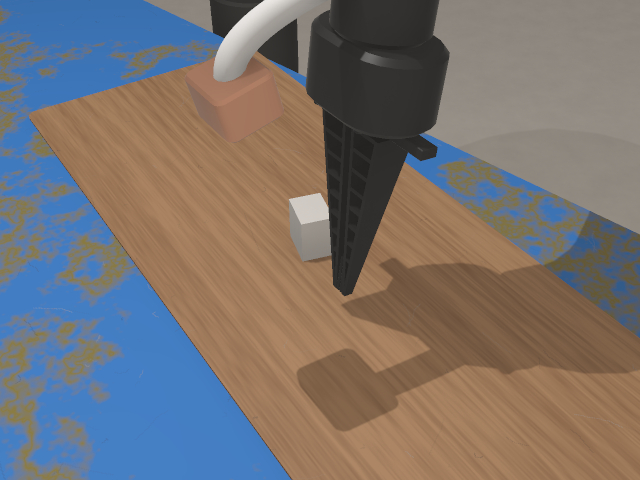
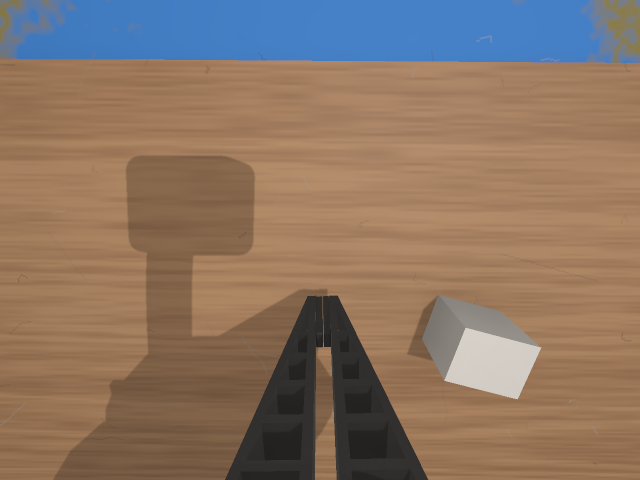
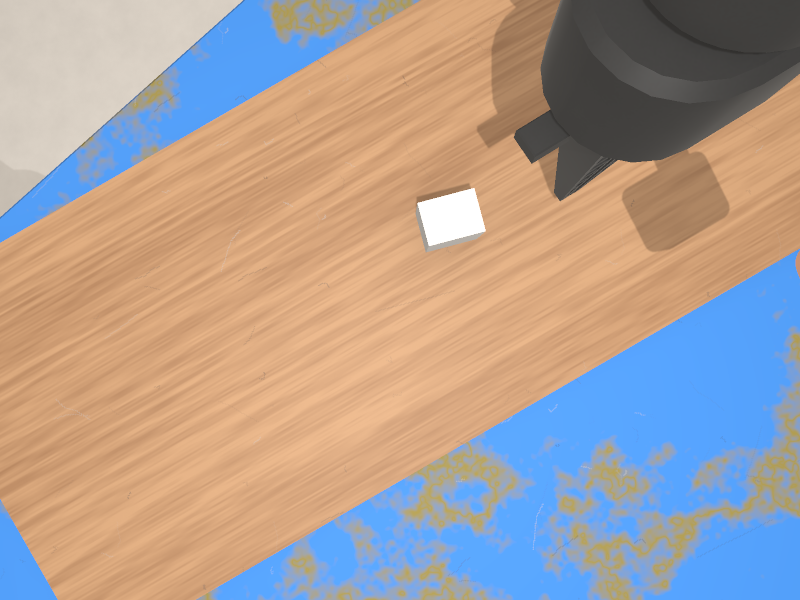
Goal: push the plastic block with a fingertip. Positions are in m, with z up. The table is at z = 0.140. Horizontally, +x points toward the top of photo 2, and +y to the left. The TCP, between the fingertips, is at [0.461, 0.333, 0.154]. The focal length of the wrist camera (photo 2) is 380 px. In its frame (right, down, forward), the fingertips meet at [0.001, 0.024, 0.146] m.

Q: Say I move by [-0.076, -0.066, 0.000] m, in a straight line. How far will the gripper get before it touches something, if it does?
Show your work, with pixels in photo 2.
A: Path of the gripper's tip: [322, 302] to [474, 467]
Height above the table: 0.014 m to 0.014 m
Nothing is in the way.
Answer: All the way
